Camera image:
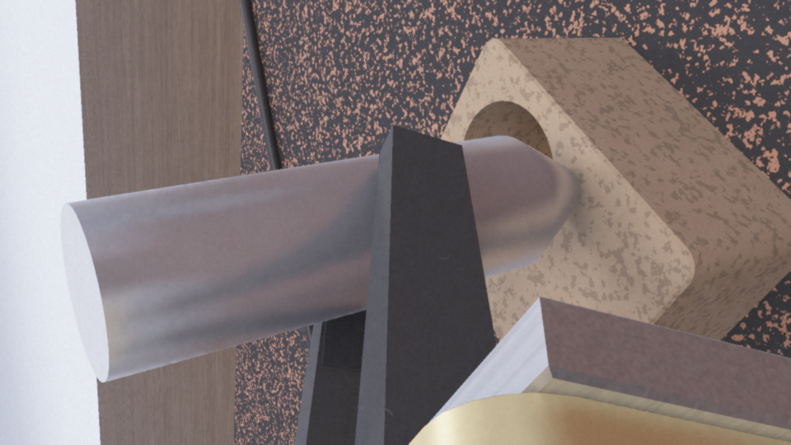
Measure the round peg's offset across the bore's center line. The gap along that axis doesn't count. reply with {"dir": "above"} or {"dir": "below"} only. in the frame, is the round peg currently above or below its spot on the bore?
{"dir": "below"}
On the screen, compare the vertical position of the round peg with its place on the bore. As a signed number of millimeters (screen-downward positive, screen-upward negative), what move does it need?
-6 mm
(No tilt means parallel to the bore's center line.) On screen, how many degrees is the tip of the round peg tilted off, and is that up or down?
3°, up
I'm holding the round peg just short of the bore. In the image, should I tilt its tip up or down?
Down
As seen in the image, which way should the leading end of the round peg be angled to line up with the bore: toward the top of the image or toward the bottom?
bottom
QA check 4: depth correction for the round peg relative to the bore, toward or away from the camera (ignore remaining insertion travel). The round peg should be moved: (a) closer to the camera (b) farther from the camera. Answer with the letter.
b
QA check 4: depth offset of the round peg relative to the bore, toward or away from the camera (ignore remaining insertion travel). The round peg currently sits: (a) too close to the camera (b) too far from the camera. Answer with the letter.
a
